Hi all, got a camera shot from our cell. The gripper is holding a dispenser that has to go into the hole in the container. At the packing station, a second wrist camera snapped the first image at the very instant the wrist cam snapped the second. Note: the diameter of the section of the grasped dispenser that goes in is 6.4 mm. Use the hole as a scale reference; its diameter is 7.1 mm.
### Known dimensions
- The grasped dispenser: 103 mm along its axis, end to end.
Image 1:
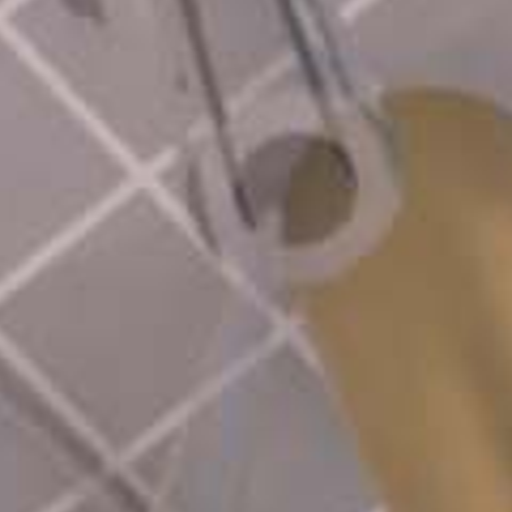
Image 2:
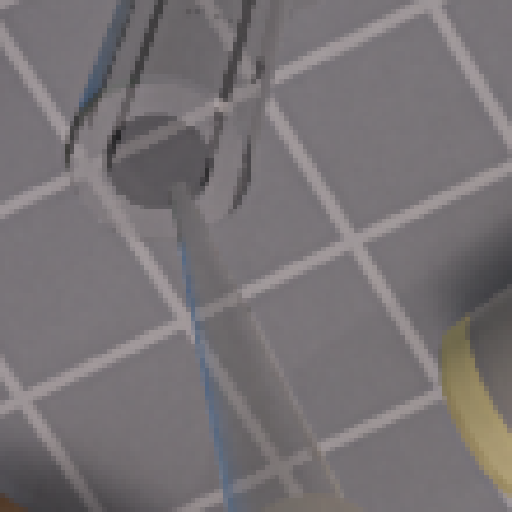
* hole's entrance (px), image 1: (296, 189)
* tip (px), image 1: (271, 217)
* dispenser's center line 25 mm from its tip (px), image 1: (208, 482)
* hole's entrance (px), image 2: (158, 162)
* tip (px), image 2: (179, 190)
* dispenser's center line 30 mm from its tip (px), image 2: (253, 414)
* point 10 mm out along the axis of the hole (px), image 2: (135, 236)
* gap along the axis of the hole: 0.3 cm
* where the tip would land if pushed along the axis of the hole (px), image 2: (185, 166)
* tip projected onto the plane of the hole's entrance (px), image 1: (263, 192)
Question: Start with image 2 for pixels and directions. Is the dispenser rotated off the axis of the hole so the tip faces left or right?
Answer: left
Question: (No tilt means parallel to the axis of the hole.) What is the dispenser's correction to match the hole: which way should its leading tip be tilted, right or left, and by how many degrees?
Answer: Right, 14 degrees
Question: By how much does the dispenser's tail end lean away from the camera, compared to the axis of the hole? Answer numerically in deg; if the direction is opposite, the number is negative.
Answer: -8
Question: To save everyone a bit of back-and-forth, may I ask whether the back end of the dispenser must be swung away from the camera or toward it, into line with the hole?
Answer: Away
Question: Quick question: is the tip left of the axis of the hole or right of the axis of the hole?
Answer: right
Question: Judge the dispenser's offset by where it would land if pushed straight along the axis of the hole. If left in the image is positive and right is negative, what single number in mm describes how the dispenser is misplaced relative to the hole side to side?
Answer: -2 mm
